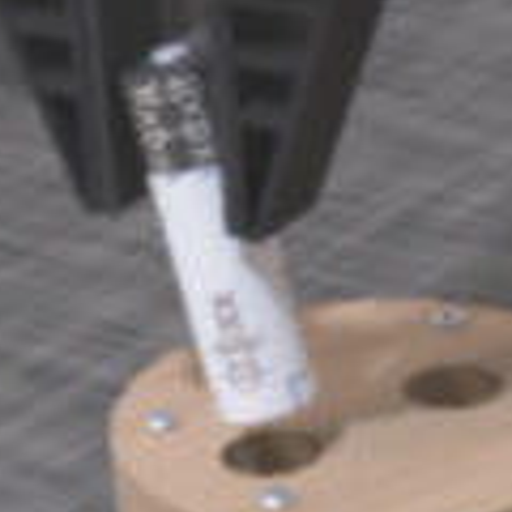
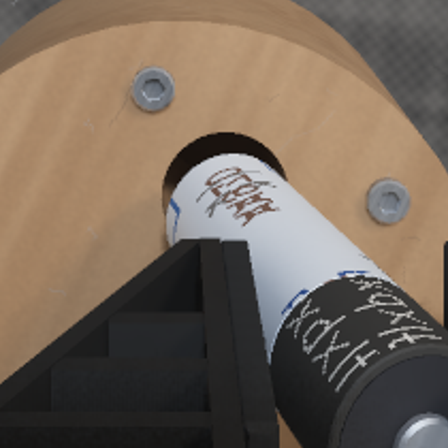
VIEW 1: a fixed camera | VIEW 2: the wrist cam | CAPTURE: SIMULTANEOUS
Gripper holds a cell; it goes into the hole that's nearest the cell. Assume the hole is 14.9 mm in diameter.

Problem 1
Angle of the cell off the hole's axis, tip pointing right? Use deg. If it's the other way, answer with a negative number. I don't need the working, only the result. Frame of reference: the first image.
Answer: 11
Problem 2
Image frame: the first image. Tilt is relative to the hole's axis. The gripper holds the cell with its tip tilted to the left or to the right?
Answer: The tip is tilted to the right.
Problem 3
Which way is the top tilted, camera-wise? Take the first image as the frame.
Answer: Away from the camera.
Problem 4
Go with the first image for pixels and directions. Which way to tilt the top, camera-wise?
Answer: Toward the camera.
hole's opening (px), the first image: (272, 452)
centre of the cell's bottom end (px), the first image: (268, 404)
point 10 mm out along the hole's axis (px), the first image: (267, 388)
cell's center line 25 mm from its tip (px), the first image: (221, 236)
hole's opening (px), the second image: (225, 195)
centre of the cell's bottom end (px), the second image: (228, 217)
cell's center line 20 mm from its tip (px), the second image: (287, 286)
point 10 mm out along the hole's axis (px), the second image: (229, 224)
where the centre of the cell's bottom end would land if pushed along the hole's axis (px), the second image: (225, 196)
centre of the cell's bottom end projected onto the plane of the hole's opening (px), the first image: (272, 452)
